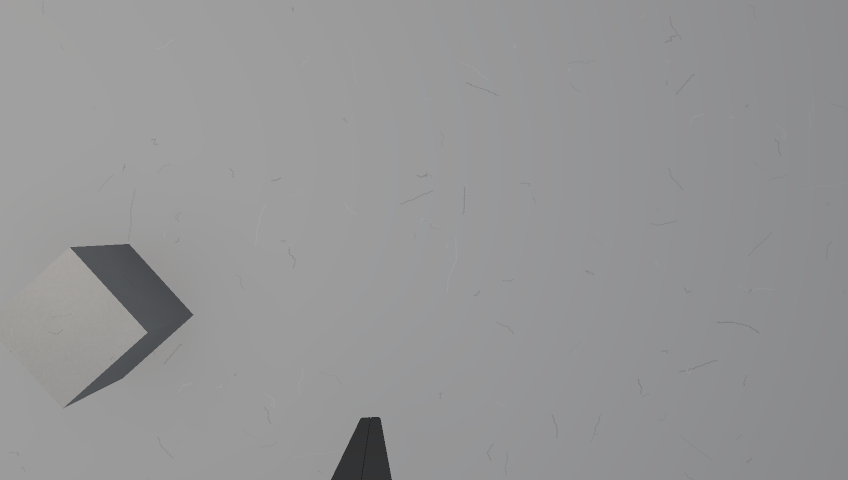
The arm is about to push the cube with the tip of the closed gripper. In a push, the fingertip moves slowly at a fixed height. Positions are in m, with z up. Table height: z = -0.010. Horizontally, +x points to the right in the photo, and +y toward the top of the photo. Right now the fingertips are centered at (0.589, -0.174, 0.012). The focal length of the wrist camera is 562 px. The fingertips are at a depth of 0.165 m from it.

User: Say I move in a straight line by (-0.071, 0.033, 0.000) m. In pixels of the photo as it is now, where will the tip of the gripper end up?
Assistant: (127, 314)

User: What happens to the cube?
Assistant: It slides, and turns counterclockwise by about 20° (seen from above).

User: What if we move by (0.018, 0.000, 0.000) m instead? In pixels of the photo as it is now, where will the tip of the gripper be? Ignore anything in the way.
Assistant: (433, 425)

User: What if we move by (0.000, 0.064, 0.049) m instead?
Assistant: (350, 196)
